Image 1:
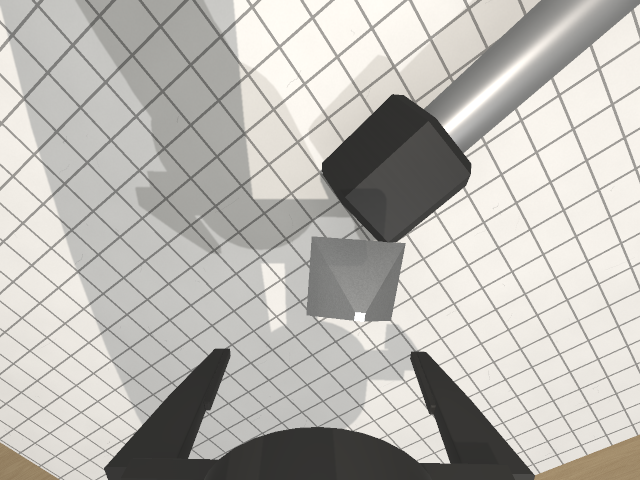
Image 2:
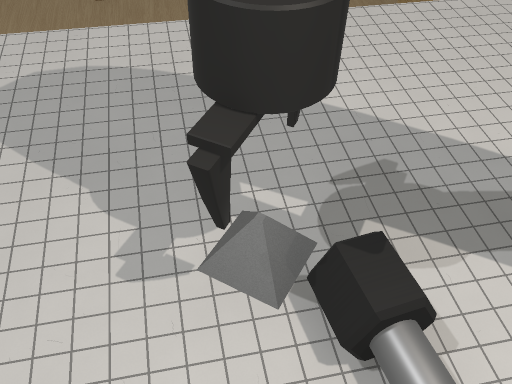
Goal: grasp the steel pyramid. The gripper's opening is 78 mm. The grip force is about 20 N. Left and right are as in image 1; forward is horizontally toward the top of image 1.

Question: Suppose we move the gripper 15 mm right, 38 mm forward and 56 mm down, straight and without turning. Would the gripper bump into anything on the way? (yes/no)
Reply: yes

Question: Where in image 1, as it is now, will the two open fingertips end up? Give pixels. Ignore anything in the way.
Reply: (277, 226) and (419, 228)
